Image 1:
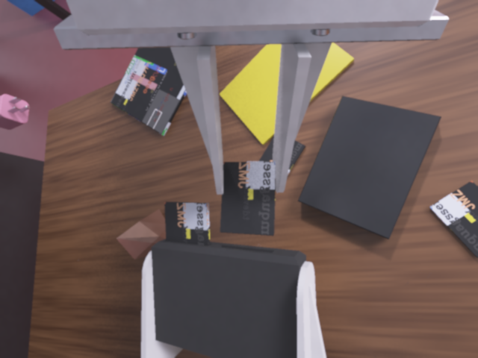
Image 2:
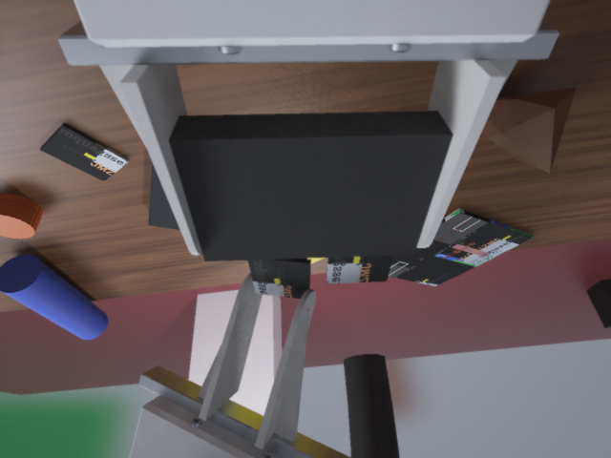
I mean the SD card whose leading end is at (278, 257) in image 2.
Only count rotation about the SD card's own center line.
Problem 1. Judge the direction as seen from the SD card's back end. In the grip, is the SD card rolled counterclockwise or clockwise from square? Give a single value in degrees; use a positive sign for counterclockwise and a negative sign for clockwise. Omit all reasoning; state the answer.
-16
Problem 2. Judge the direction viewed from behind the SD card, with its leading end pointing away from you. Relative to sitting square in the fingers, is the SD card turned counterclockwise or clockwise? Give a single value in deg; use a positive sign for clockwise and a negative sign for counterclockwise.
16
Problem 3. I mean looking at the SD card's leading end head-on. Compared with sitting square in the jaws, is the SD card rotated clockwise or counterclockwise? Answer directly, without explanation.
Counterclockwise
